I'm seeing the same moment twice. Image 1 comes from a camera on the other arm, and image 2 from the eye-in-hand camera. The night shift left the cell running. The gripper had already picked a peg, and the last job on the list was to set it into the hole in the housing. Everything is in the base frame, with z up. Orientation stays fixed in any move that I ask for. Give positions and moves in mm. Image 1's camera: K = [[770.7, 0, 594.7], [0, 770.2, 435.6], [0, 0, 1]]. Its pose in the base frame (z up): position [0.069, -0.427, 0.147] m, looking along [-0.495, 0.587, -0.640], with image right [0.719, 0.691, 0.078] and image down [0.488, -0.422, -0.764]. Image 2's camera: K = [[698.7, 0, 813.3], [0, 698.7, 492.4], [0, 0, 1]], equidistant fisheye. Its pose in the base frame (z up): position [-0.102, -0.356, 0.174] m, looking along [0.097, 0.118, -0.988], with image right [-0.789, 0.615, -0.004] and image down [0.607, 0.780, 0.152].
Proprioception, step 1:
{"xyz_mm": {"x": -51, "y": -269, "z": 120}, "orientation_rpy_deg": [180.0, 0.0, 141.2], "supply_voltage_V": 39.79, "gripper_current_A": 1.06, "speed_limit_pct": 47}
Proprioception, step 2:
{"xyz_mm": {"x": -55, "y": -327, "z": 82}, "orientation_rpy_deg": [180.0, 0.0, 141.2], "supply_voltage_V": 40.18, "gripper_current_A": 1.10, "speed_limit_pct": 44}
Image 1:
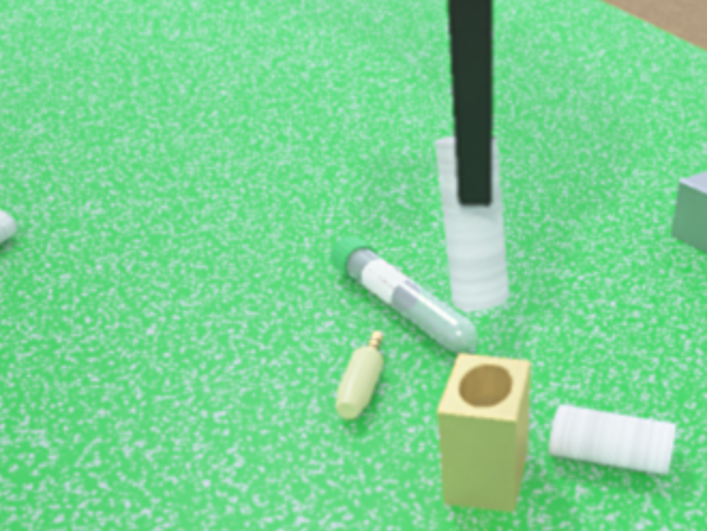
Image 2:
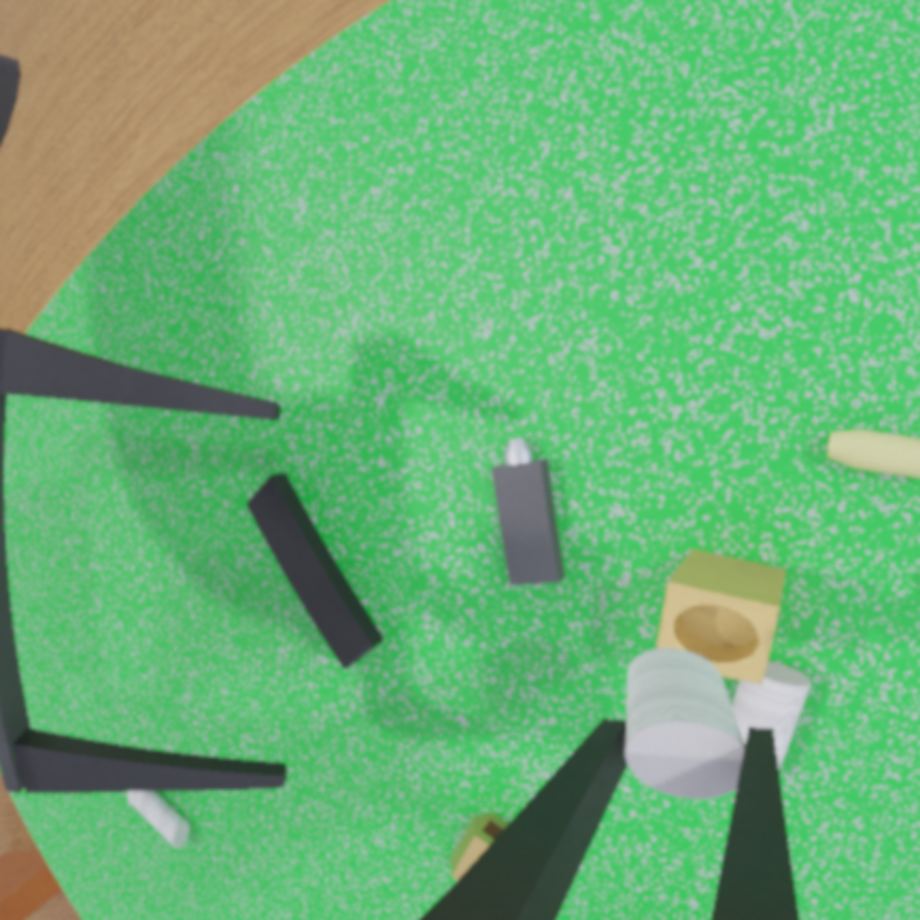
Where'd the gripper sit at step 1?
{"x": -51, "y": -269, "z": 120}
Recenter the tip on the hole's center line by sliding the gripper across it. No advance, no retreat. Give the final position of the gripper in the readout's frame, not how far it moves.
{"x": -57, "y": -324, "z": 82}
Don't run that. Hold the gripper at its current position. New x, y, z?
{"x": -55, "y": -327, "z": 82}
